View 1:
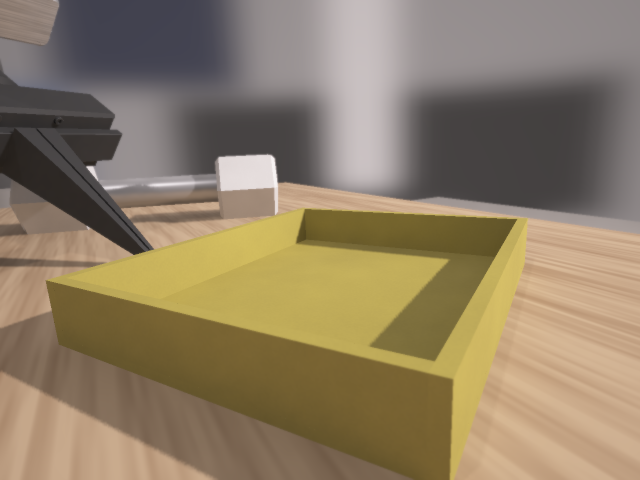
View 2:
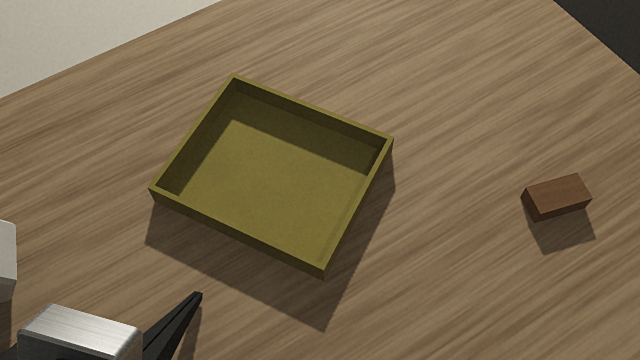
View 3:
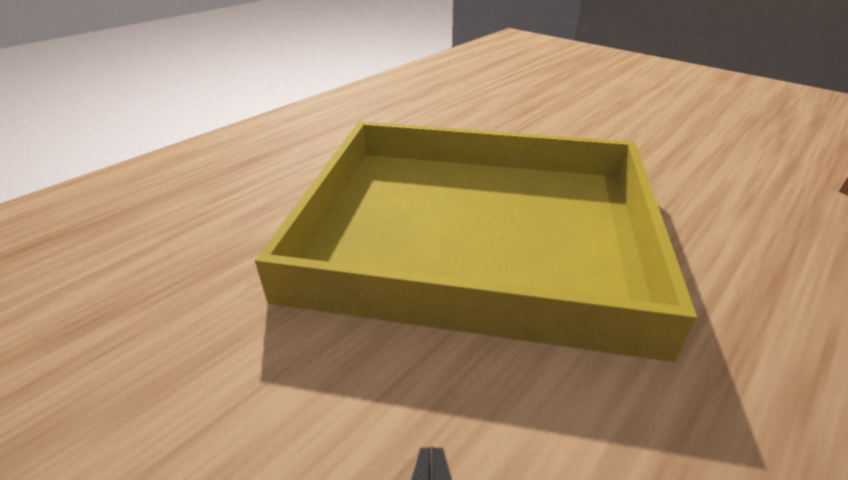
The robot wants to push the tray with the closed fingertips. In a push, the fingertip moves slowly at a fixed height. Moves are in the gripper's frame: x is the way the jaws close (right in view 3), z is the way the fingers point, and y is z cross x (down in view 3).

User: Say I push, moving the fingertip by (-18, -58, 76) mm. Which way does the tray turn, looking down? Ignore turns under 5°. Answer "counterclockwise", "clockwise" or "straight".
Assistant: clockwise
